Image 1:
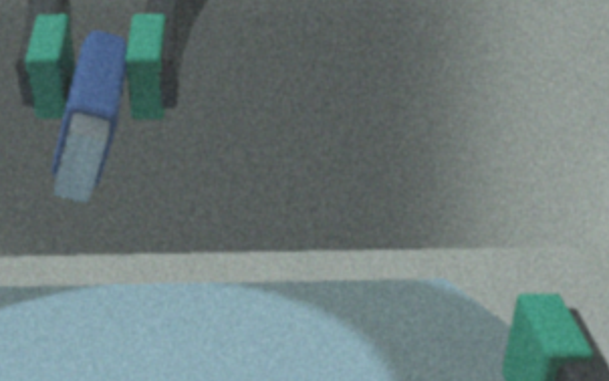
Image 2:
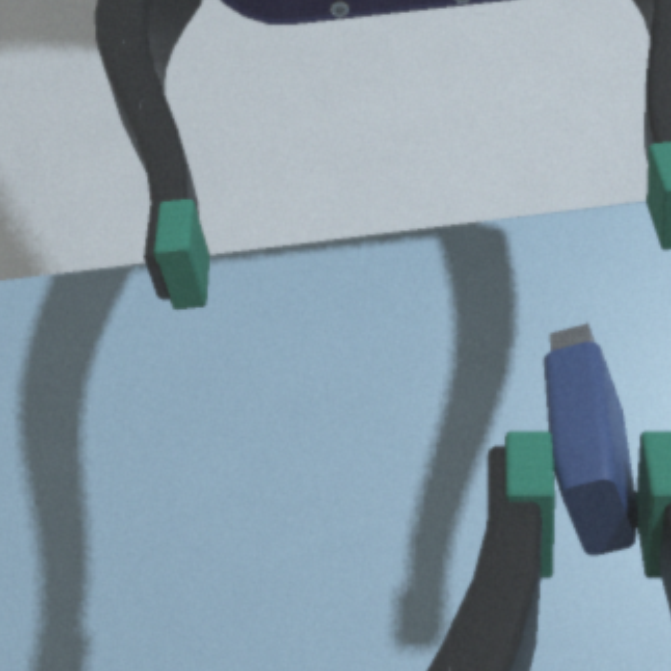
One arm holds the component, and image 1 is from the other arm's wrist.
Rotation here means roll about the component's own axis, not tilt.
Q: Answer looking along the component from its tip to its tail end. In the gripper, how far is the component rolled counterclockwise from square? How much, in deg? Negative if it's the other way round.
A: -18
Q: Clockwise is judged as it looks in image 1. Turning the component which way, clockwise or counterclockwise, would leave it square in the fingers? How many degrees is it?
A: 18 degrees counterclockwise
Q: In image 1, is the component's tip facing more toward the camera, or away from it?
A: Toward
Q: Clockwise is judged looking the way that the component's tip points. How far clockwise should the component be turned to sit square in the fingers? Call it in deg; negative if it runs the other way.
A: 18
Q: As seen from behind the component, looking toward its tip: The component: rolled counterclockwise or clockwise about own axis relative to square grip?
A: Counterclockwise
